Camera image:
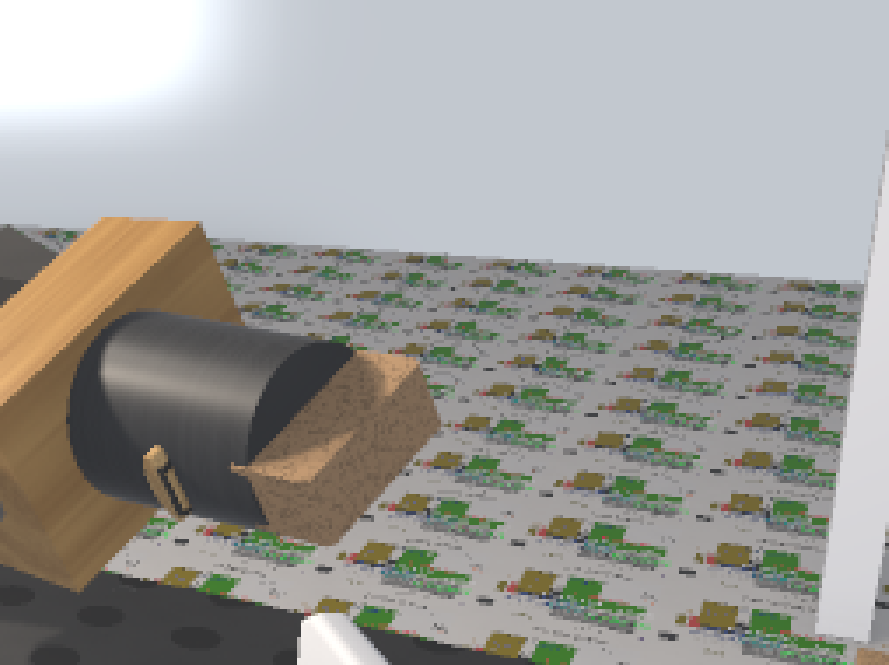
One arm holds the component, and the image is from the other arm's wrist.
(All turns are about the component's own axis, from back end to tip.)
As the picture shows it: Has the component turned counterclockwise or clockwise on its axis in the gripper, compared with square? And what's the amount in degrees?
counterclockwise, 19°
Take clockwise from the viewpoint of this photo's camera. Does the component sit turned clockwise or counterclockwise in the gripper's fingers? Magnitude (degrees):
counterclockwise, 19°
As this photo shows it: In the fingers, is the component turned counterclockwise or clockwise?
counterclockwise
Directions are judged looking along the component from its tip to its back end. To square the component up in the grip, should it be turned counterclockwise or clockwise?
clockwise
